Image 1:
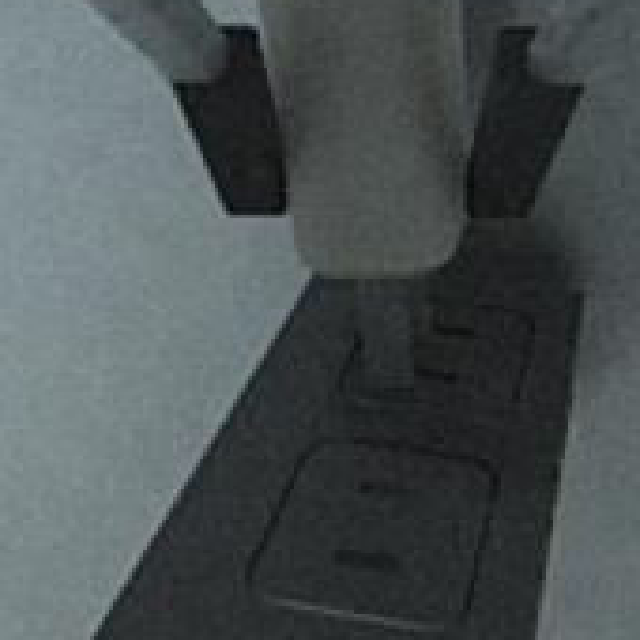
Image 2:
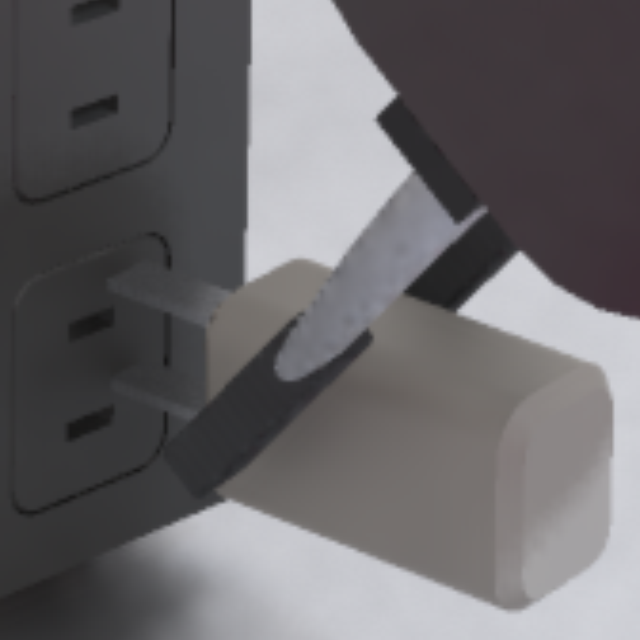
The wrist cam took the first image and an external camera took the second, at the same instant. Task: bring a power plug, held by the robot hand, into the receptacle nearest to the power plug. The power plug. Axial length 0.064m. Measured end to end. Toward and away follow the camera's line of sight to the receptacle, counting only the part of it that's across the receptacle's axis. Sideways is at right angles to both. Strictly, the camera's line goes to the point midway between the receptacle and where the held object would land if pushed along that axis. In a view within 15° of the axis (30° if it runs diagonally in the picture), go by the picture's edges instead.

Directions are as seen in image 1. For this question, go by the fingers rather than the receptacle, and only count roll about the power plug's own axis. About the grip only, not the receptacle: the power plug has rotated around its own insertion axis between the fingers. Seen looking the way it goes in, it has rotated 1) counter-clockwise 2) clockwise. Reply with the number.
2
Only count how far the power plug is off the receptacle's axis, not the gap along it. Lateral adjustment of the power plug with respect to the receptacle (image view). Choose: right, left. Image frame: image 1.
Right
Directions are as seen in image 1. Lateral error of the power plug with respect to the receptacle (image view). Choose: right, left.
Left
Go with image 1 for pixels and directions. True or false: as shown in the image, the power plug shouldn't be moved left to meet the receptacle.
True
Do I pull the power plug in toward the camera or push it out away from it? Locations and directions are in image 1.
Push it out away from the camera, 4.1 mm.
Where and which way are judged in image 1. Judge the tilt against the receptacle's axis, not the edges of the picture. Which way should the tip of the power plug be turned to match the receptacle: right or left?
Left
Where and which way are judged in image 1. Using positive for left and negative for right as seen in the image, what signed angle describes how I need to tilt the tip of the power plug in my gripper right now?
6.6°
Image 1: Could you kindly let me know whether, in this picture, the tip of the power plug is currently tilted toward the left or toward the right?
The tip is tilted toward the right.
